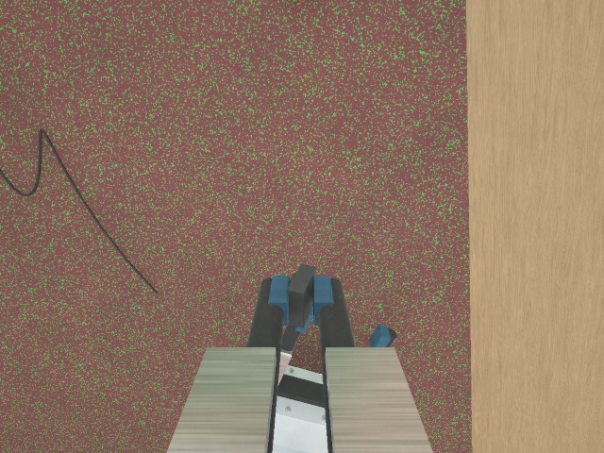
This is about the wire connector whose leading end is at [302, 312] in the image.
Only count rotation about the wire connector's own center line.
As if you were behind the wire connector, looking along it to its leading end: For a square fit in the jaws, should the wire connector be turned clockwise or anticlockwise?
anticlockwise
